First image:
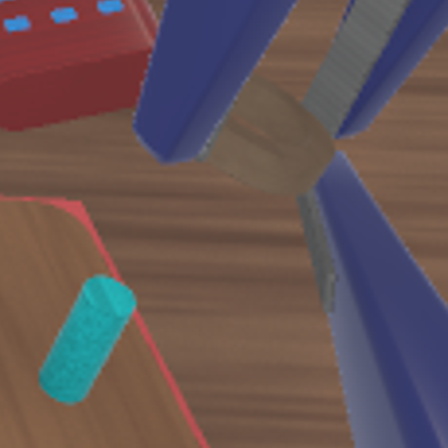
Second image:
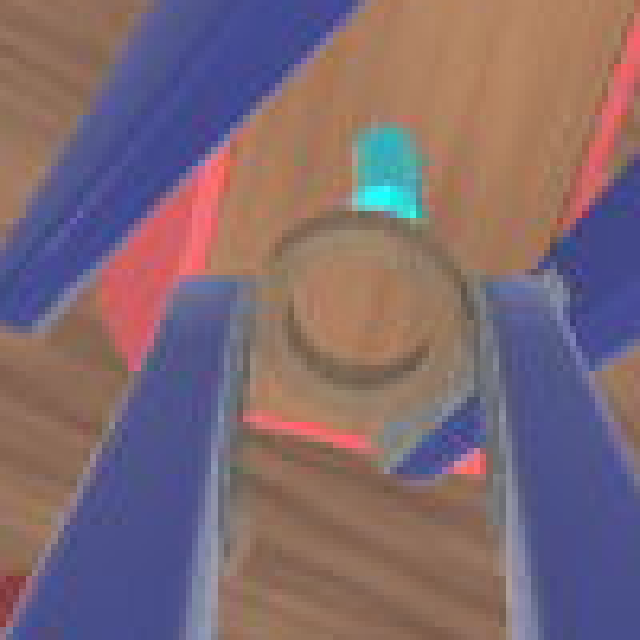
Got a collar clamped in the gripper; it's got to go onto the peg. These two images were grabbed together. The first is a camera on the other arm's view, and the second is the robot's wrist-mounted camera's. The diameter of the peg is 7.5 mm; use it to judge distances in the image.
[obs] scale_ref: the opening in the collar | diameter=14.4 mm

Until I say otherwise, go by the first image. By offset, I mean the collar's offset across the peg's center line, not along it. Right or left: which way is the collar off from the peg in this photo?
It's off to the right.
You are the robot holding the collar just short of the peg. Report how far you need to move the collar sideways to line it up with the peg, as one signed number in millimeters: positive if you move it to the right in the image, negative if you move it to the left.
-5 mm
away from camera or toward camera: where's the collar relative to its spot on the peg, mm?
toward camera, 1 mm
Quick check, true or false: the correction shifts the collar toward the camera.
False
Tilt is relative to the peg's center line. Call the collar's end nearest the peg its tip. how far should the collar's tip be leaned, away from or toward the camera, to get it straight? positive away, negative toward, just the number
+5.3°
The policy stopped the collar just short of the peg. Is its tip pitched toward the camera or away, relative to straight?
Its tip is pitched toward the camera.
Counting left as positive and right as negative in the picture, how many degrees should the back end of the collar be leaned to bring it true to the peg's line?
3.3°
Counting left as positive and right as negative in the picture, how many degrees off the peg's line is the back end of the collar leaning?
-3.3°
